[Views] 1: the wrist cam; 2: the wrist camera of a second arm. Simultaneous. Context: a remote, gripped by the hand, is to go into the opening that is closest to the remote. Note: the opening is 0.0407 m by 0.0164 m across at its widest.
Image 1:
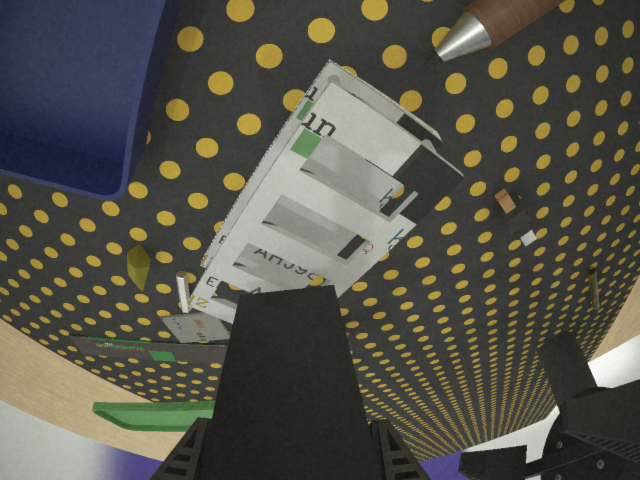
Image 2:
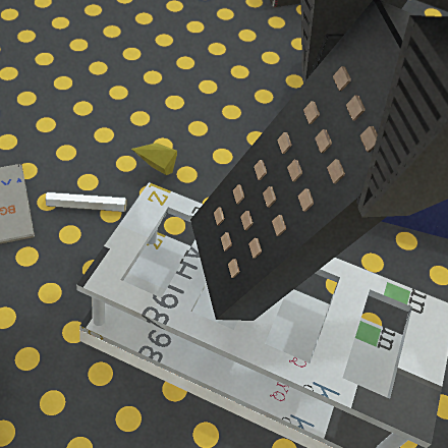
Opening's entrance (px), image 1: (281, 273)
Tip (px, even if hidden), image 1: (288, 304)
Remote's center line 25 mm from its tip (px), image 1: (289, 339)
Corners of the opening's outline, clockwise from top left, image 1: (247, 242), (331, 281), (311, 300), (231, 265)
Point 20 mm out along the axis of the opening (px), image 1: (277, 310)
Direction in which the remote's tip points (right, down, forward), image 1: [-0.08, -0.35, 0.93]
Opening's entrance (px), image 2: (232, 278)
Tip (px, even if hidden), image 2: (219, 270)
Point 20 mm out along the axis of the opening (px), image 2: (243, 244)
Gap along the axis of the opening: 11 mm
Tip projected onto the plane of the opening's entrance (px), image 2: (214, 287)
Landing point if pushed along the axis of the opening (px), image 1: (290, 285)
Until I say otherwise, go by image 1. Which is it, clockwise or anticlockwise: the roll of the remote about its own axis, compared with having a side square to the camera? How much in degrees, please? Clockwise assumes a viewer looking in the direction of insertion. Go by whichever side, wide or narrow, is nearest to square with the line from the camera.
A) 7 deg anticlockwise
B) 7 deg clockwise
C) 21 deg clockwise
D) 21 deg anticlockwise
A
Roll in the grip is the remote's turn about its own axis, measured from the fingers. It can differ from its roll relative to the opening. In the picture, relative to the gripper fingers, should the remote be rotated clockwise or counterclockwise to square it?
It should be rotated clockwise.
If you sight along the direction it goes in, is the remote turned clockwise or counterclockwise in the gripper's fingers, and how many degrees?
Counterclockwise, 5 degrees
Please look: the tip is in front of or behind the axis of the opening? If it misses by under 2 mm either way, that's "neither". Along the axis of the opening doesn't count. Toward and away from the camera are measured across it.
Behind
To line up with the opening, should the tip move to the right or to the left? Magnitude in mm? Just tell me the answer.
4 mm left
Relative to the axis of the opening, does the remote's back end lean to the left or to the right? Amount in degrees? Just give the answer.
2 deg right
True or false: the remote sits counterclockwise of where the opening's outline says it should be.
True.
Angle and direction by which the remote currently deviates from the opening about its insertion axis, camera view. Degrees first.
38° counterclockwise
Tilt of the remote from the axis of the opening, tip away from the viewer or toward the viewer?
Away
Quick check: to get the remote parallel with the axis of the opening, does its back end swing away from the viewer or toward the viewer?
Away
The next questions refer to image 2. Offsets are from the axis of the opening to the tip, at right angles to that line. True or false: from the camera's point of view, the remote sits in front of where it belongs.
True
